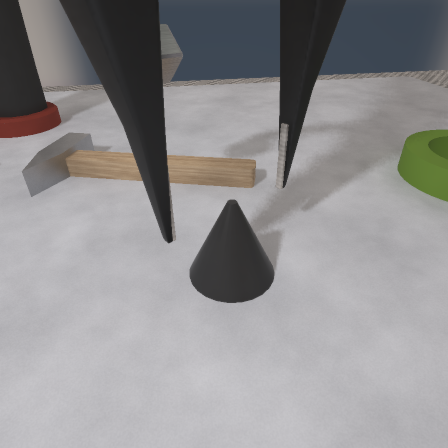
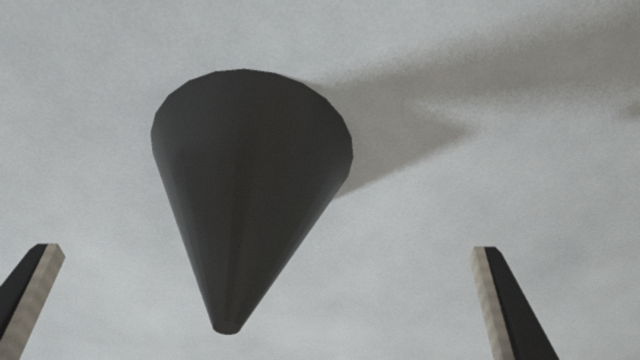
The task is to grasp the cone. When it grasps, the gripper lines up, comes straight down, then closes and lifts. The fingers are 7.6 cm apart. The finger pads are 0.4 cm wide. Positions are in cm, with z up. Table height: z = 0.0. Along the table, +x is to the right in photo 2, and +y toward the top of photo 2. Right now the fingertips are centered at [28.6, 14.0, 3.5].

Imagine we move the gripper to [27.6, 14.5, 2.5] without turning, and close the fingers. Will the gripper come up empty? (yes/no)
yes

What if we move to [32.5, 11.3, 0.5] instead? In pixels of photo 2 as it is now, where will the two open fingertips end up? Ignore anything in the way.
[284, 221] and [572, 223]

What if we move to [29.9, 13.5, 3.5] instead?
[138, 263] and [534, 266]
